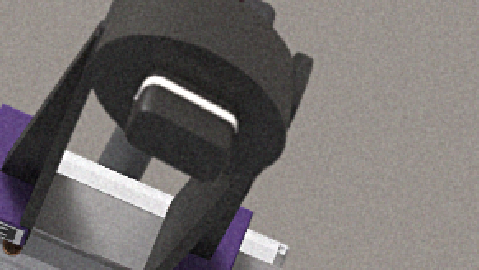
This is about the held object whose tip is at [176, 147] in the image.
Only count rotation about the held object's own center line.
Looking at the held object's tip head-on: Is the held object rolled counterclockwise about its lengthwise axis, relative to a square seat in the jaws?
No

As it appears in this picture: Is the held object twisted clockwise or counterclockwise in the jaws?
Clockwise

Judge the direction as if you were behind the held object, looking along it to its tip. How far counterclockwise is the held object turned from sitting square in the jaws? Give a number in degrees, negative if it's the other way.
4.7

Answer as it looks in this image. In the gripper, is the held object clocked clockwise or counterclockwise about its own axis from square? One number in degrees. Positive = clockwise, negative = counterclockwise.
4.7
